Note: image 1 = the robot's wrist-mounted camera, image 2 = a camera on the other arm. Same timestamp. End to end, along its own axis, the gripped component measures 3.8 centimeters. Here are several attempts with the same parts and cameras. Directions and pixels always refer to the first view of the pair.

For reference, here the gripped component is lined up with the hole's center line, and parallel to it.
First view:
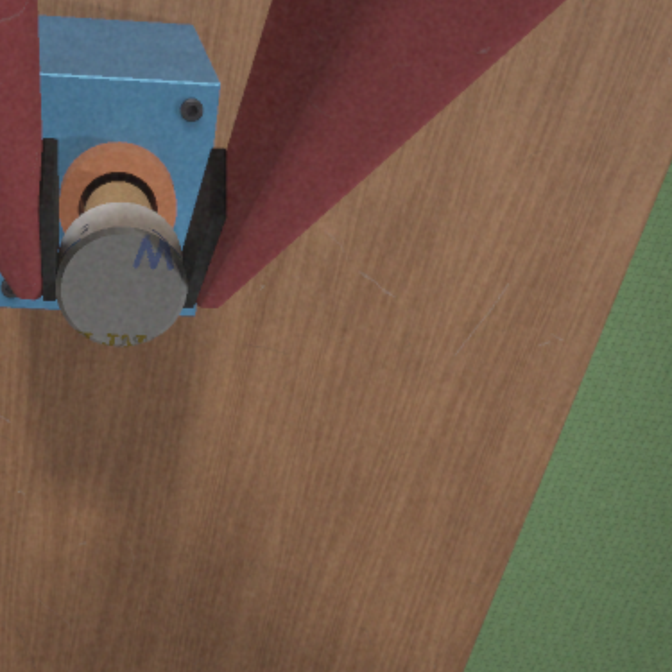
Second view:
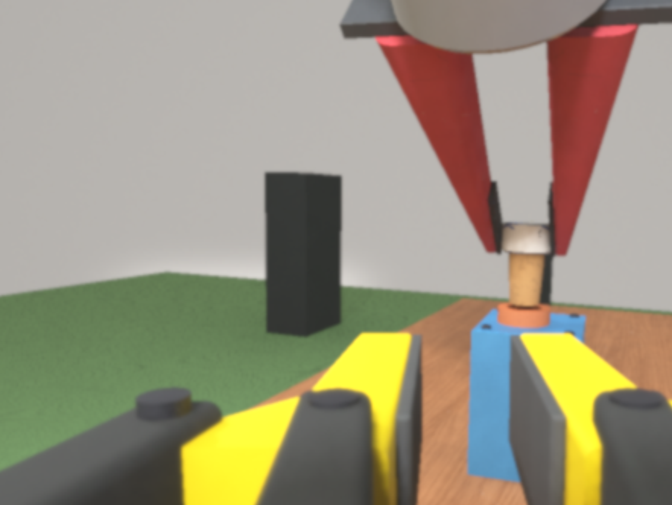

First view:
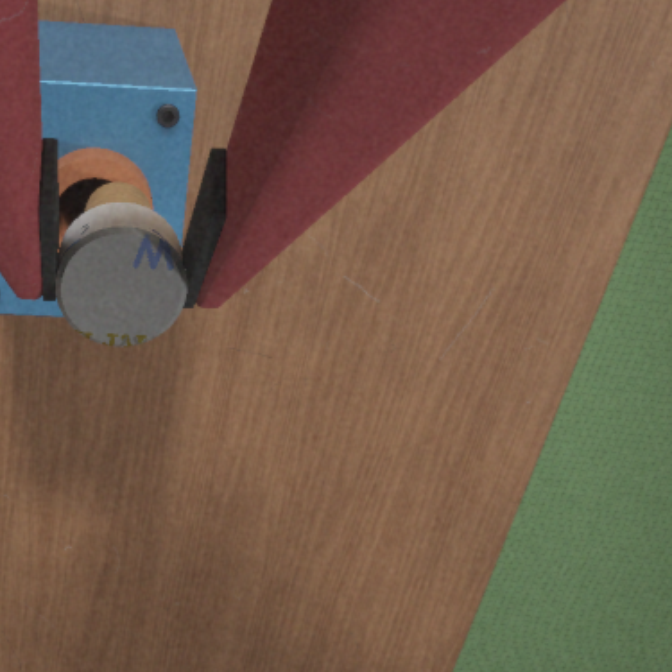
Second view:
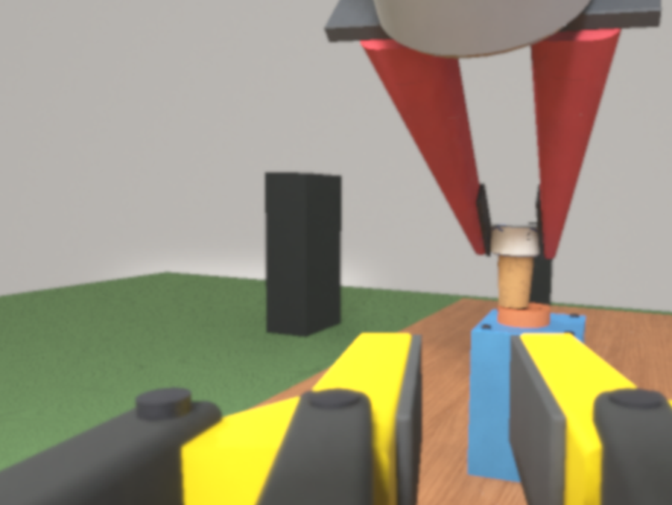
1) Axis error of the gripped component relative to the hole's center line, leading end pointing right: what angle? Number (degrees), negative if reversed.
0
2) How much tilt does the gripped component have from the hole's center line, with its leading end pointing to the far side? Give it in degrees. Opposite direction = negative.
0
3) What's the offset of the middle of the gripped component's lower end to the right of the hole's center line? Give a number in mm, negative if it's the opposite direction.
5.0
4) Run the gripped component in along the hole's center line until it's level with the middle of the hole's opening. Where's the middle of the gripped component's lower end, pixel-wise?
x=118, y=212
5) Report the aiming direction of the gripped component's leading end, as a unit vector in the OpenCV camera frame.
[-0.02, -0.47, 0.88]

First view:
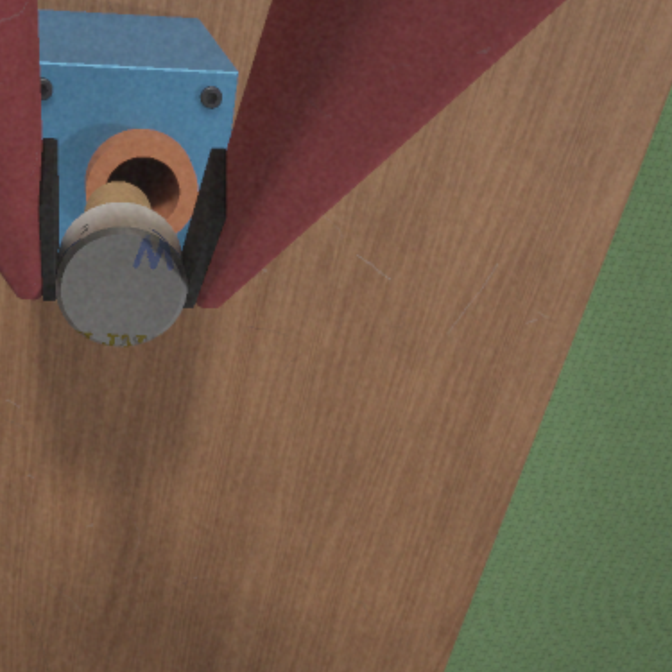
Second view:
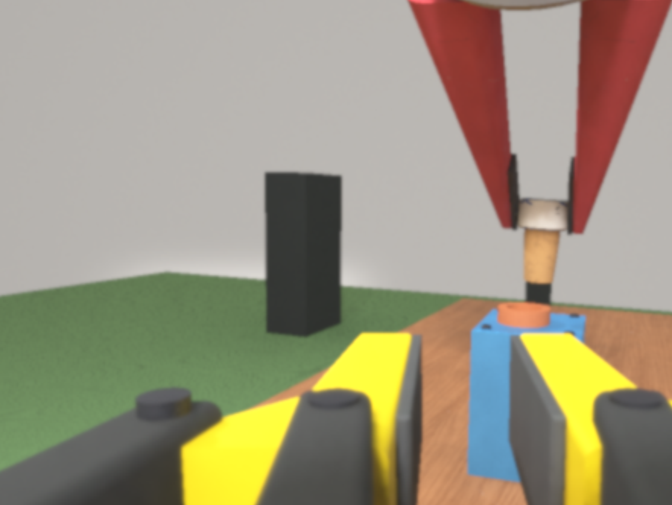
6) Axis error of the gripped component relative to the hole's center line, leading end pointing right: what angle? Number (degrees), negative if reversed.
2
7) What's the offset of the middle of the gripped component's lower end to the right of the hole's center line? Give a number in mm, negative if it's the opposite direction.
-5.9
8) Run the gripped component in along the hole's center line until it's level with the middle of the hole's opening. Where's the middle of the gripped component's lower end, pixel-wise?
x=114, y=192
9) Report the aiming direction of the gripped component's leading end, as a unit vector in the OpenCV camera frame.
[-0.02, -0.47, 0.88]

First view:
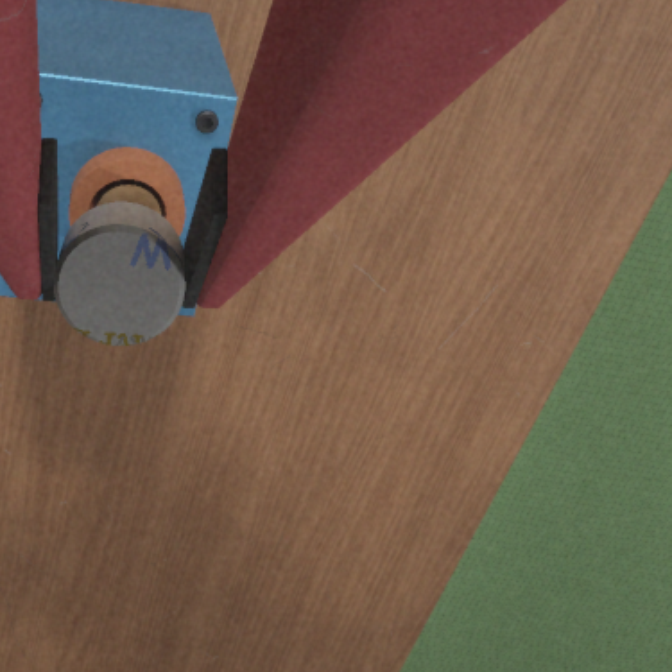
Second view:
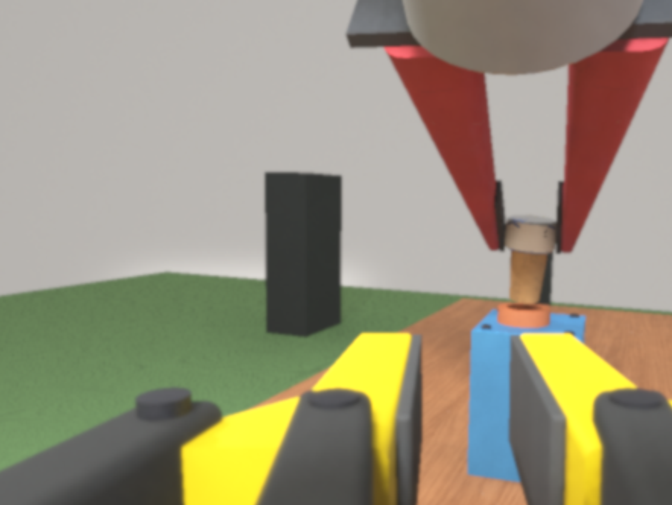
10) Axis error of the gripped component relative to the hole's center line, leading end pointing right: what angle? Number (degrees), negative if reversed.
3
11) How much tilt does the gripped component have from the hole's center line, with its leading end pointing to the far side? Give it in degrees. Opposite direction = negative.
7
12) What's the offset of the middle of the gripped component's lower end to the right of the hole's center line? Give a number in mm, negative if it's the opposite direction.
0.2
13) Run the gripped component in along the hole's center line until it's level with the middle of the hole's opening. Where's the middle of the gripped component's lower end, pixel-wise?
x=128, y=208
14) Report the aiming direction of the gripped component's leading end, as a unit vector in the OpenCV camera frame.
[0.05, -0.45, 0.89]
